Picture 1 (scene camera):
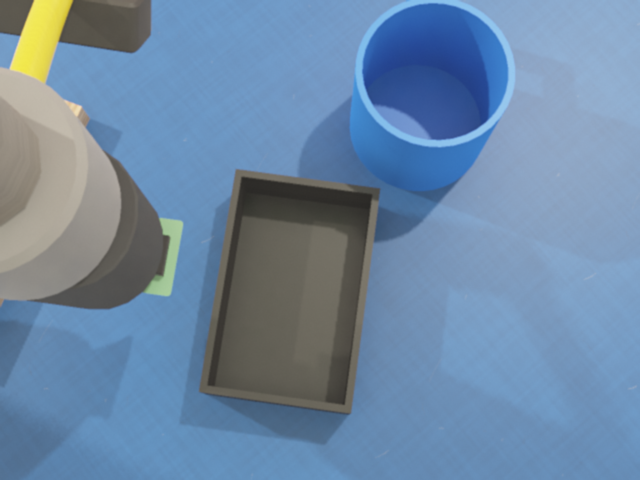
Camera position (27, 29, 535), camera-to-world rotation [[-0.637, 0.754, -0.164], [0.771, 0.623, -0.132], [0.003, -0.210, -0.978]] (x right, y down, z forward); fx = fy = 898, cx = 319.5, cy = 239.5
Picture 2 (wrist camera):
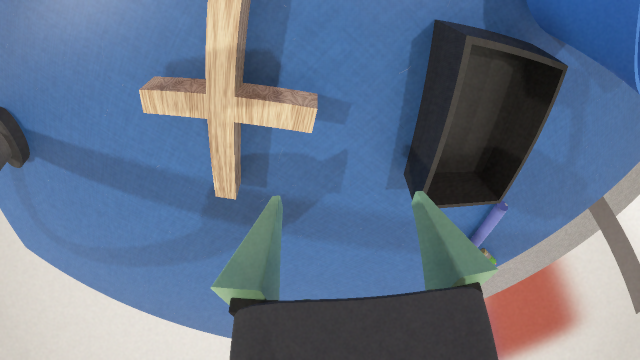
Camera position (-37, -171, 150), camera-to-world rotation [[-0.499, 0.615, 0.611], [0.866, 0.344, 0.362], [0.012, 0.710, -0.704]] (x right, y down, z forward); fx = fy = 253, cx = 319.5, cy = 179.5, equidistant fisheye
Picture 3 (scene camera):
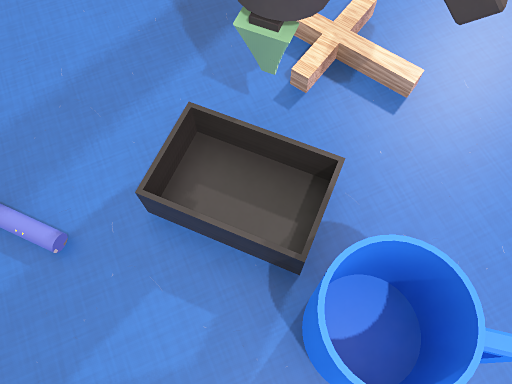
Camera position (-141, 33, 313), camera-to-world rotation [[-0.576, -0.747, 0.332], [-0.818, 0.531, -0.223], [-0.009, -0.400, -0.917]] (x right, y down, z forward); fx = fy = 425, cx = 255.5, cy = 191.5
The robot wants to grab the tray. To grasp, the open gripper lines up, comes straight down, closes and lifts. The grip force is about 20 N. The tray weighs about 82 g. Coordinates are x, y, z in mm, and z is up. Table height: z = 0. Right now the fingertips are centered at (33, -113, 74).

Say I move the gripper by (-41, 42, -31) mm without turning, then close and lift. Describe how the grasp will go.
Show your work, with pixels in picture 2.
Open fingertips: (393, 137) and (488, 139)
Their height above the table: 43 mm
Way in: clear.
Between the pads: nothing. They close 4 mm short of it.
Answer: The fingers miss it, and close on air.
